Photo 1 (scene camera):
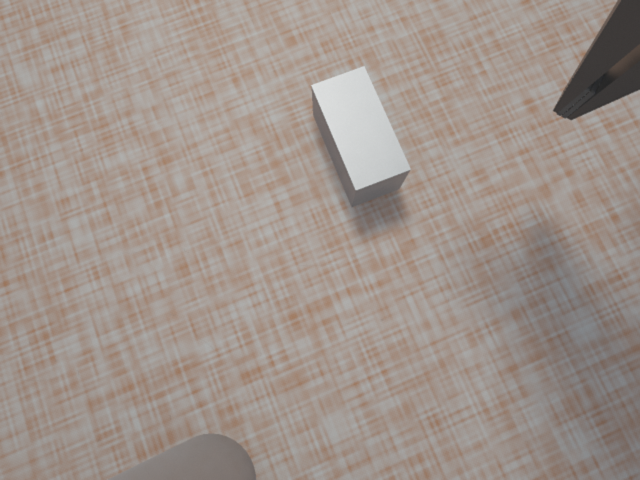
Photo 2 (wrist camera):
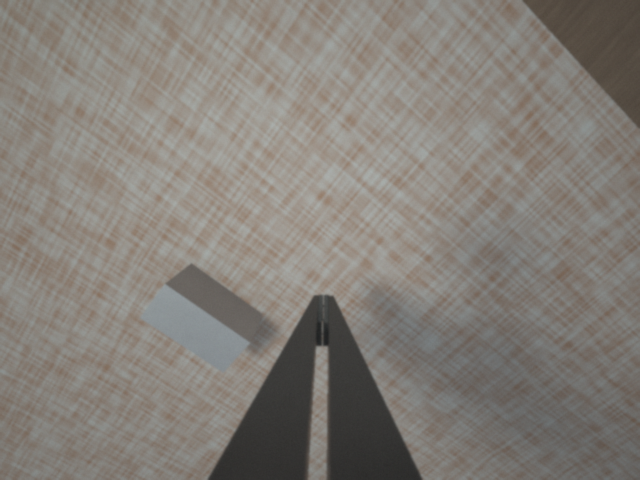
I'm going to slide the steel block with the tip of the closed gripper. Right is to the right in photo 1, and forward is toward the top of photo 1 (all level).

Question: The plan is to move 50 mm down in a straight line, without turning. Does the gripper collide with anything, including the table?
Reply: No.
